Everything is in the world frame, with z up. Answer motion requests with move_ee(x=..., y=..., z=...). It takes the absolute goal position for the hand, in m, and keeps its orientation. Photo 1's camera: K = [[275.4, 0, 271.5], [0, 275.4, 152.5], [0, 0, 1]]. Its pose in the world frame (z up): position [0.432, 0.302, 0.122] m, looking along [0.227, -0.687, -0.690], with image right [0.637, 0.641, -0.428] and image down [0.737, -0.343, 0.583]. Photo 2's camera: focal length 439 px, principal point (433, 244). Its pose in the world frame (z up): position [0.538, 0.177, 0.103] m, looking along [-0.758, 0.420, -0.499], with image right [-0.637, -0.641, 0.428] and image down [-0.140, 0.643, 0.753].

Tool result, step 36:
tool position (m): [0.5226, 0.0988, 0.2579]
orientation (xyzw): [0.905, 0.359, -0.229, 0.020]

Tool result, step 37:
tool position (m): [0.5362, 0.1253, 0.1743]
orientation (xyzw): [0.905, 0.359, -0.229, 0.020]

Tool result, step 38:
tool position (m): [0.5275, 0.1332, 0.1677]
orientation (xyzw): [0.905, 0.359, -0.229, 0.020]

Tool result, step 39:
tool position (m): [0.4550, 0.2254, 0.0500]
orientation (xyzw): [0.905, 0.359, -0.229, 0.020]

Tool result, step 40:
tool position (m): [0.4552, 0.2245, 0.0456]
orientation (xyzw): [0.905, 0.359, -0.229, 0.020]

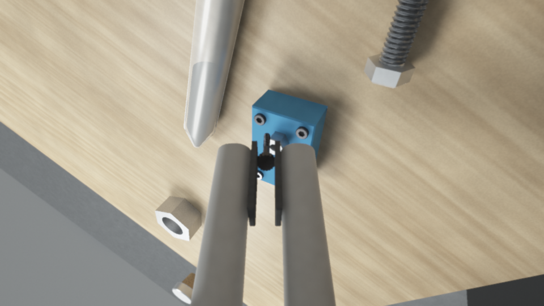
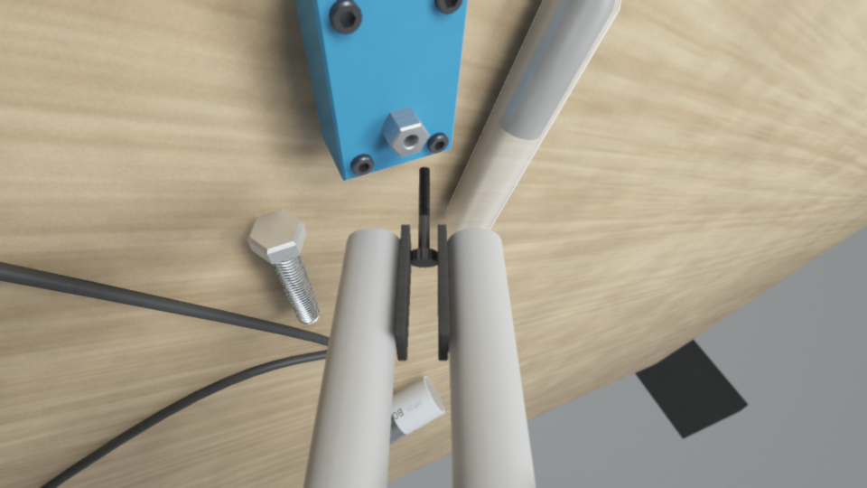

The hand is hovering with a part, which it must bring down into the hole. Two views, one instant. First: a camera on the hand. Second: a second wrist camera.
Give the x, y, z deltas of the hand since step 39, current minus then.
[0.0002, -0.0009, -0.0044]

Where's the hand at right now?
[0.4552, 0.2245, 0.0456]

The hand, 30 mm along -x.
move_ee(x=0.4252, y=0.2245, z=0.0456)
